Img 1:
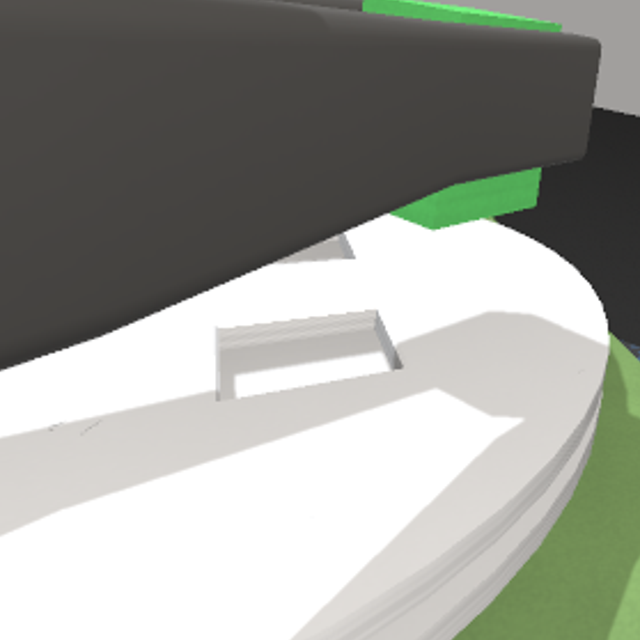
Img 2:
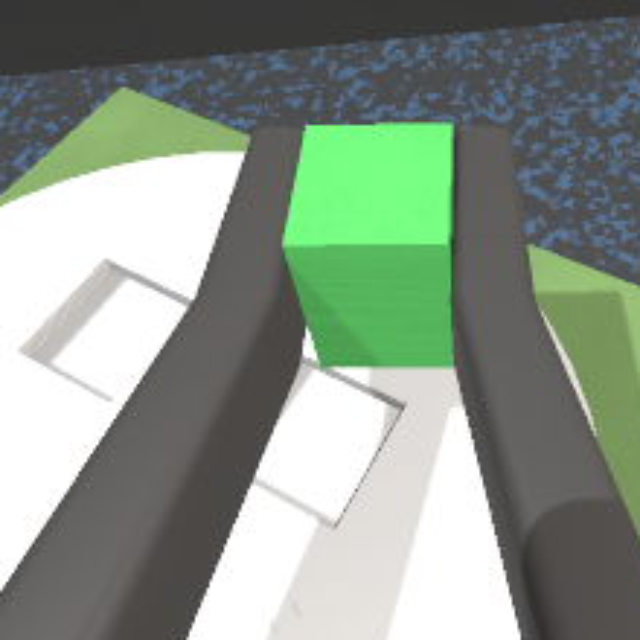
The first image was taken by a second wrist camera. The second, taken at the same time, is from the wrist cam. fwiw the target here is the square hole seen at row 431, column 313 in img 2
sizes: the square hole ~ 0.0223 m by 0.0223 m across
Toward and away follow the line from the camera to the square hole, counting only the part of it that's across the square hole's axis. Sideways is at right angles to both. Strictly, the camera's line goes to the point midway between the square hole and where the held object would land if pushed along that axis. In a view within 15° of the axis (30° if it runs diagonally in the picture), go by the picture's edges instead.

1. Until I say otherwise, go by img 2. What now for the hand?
Twist the held piece 26.0° clockwise, as seen from its back end. Move the held piece 16.8 mm to the left and 2.6 mm toward the viewer. Then push it straight in.
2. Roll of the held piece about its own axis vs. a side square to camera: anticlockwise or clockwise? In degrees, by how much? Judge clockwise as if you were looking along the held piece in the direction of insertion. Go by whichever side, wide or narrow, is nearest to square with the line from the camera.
12.2° clockwise
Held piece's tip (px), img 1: x=442, y=201
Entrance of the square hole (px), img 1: x=310, y=345
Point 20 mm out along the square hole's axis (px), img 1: x=326, y=221
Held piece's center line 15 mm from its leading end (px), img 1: x=454, y=106
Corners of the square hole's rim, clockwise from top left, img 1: x=218, y=325, x=377, y=305, x=405, y=366, x=220, y=398
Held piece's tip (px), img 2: x=393, y=307
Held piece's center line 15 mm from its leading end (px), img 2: x=383, y=250
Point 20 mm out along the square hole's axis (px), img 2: x=293, y=374
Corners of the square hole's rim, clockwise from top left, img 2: x=296, y=350, x=404, y=402, x=333, y=525, x=219, y=462
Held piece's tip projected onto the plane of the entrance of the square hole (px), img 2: x=406, y=387
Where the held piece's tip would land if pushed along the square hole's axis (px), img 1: x=420, y=360
